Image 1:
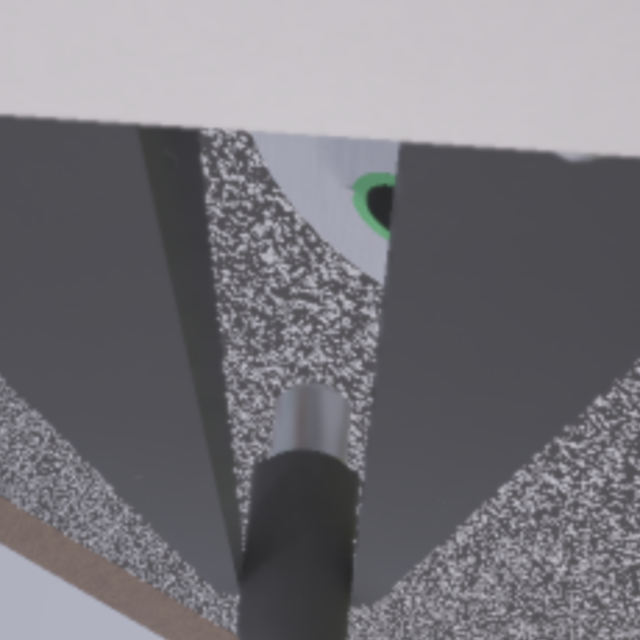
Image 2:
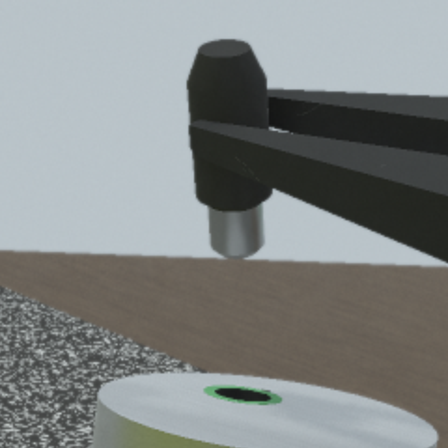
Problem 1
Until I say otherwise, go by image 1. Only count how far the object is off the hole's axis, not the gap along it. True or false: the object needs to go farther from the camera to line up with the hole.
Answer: False

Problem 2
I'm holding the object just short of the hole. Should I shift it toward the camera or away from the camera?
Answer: I should shift it toward the camera.

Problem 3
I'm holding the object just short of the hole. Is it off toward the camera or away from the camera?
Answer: It's off away from the camera.

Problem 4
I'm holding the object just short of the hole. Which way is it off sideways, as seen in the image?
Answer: Right.

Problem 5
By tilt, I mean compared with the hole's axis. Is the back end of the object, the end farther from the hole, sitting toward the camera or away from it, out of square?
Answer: Toward the camera

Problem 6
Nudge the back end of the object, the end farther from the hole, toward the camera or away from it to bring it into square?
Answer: Away from it

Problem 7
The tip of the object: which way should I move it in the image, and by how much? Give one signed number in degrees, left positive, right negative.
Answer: -21°
